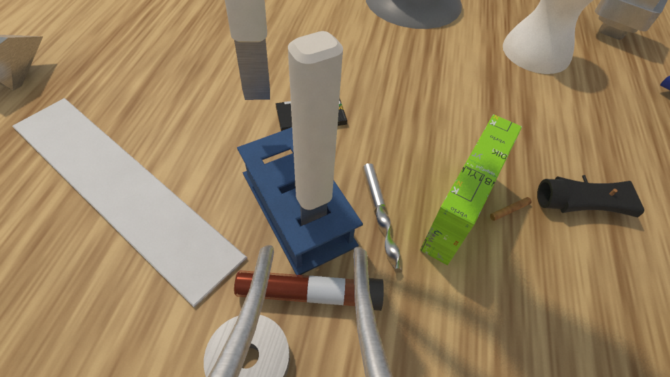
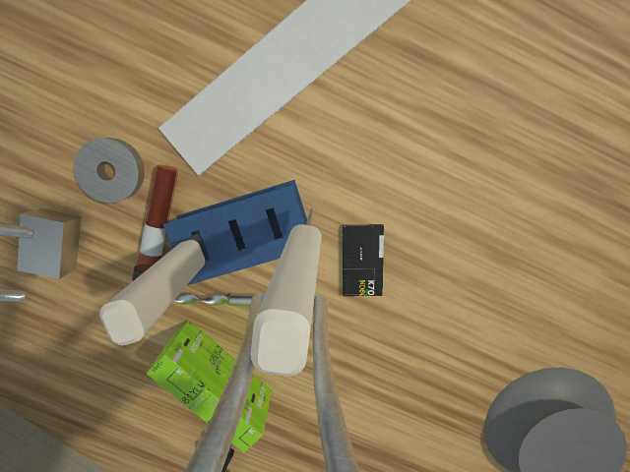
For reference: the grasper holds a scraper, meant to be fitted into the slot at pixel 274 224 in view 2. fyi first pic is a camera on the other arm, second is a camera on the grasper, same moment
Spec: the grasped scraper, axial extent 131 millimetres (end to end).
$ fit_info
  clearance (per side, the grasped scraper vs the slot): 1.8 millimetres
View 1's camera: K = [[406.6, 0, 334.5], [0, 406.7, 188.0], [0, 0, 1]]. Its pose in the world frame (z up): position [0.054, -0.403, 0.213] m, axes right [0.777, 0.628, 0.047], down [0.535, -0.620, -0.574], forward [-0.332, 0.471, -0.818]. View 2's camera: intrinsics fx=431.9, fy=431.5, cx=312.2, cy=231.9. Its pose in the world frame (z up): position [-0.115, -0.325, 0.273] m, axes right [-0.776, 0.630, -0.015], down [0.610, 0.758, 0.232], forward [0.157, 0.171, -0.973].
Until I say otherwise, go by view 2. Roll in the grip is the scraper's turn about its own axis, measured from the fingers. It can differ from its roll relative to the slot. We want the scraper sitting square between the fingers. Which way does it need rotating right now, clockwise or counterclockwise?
It needs rotating counterclockwise, by 6.1°.
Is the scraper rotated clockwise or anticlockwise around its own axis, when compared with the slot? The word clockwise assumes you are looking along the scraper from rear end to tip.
Clockwise
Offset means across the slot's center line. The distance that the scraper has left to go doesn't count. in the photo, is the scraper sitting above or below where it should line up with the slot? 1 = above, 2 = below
1
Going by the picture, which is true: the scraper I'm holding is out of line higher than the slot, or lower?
higher
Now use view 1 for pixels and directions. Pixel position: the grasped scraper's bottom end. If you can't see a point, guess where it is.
(257, 99)
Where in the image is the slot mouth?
(277, 155)
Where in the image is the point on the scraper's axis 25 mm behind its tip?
(253, 63)
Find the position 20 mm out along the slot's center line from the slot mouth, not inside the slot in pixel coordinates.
(275, 132)
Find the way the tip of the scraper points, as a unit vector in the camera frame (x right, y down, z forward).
[-0.07, 0.55, 0.83]
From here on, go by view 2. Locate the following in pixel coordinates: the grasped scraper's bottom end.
(310, 221)
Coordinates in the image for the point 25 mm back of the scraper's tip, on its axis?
(307, 233)
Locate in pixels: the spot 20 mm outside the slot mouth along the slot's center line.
(270, 232)
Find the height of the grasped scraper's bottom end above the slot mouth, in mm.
24.9
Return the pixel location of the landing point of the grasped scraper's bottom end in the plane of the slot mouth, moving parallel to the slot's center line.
(311, 212)
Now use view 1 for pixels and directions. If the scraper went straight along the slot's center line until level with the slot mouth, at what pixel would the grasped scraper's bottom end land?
(262, 130)
